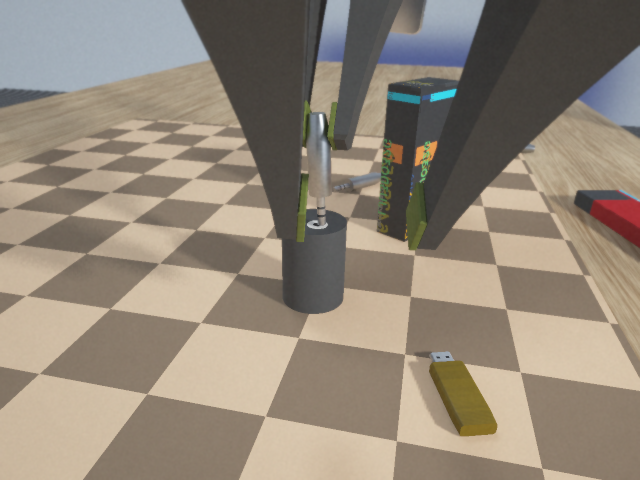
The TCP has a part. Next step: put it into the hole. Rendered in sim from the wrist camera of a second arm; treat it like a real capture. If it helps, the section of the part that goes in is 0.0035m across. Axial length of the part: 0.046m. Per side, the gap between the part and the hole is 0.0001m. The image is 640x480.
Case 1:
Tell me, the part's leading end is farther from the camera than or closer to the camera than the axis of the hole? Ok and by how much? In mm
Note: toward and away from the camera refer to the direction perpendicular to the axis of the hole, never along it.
2.5 mm closer

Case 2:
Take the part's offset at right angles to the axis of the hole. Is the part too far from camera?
No

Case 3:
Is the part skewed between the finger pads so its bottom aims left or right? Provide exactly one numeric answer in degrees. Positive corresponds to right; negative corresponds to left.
3

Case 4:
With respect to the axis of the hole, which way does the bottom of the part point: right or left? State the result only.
Right

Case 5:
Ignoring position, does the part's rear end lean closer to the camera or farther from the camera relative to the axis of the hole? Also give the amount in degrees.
1° farther
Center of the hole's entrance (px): [317, 224]
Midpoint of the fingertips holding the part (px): [317, 143]
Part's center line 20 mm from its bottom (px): [319, 179]
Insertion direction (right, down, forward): [-0.02, 0.90, 0.44]
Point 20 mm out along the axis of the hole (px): [318, 179]
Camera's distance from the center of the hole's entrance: 20.6 cm
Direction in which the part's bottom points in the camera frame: [0.04, 0.90, 0.42]
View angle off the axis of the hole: 66°
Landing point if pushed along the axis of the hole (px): [321, 227]
